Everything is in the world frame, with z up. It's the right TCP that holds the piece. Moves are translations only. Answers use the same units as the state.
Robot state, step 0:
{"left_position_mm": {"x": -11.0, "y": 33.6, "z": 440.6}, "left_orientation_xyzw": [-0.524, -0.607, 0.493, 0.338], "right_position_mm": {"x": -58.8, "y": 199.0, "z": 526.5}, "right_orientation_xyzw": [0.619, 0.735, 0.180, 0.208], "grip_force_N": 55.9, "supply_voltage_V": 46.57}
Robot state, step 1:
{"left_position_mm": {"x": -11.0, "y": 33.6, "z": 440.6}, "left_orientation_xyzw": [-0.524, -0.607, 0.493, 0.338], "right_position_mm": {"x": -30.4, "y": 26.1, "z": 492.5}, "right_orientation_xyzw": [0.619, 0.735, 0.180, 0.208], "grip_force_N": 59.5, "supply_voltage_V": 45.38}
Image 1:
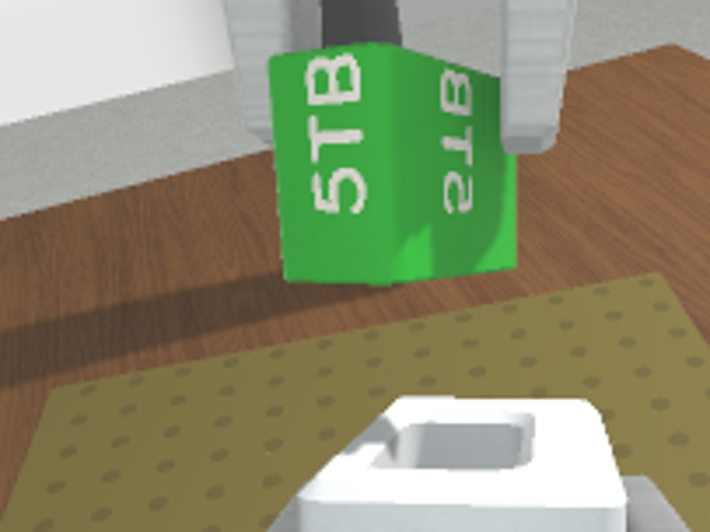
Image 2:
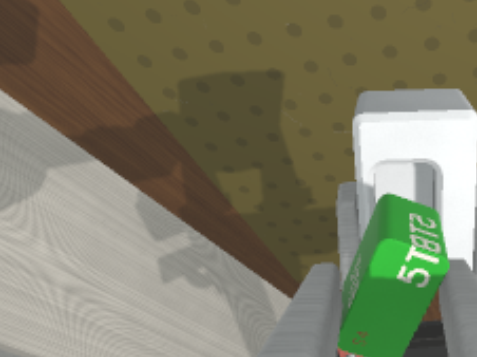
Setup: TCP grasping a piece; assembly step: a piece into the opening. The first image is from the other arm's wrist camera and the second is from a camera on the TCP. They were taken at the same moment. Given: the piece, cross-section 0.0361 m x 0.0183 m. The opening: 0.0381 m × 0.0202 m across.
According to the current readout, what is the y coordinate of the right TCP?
26.1
